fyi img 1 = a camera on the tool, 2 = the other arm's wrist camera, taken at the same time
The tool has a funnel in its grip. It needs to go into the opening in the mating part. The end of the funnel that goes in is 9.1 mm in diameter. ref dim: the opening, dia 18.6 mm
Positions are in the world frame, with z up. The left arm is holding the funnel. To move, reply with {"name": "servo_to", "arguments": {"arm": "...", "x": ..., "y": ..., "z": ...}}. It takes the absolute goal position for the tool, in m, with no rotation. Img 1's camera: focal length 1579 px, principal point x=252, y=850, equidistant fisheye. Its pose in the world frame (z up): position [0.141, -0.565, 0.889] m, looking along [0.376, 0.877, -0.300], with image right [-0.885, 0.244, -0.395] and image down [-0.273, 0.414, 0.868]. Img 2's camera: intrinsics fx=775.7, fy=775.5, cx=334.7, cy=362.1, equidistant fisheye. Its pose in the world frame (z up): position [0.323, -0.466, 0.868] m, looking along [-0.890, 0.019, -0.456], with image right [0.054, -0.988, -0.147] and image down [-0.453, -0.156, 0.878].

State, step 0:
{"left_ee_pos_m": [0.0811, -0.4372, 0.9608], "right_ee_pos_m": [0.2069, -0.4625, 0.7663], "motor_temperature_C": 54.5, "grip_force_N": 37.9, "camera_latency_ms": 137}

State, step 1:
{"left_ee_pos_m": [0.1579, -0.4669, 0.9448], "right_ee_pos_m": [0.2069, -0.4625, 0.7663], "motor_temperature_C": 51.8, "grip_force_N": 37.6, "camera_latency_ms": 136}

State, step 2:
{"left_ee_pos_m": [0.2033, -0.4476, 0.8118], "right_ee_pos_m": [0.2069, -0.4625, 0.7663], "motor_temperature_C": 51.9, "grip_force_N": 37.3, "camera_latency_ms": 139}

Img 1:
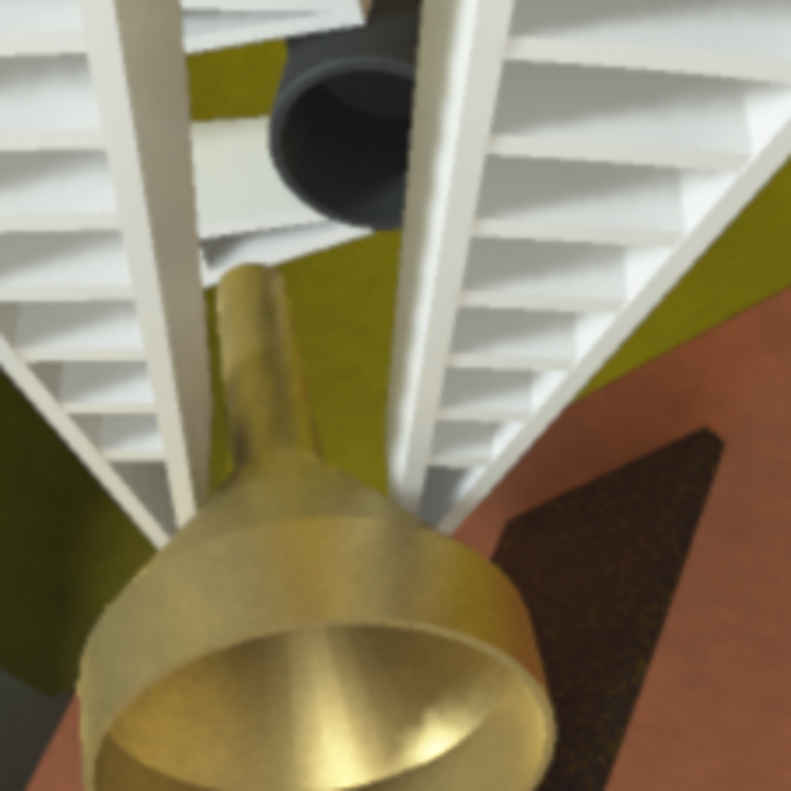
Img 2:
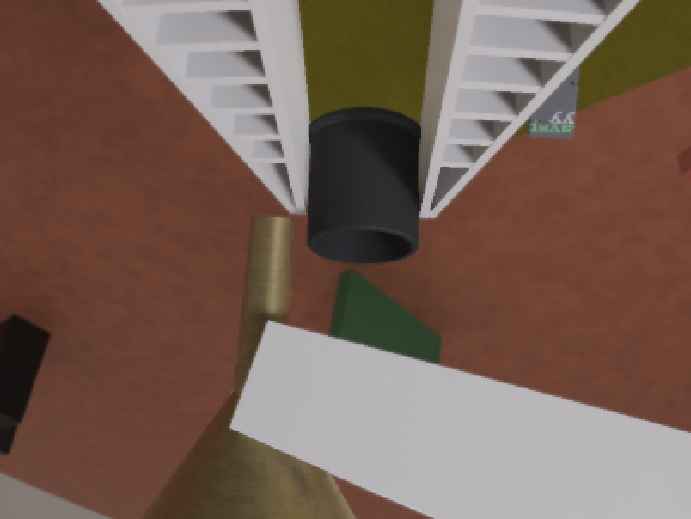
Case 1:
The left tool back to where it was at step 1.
{"name": "servo_to", "arguments": {"arm": "left", "x": 0.1579, "y": -0.4669, "z": 0.9448}}
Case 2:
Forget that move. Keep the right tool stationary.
{"name": "servo_to", "arguments": {"arm": "right", "x": 0.2069, "y": -0.4625, "z": 0.7663}}
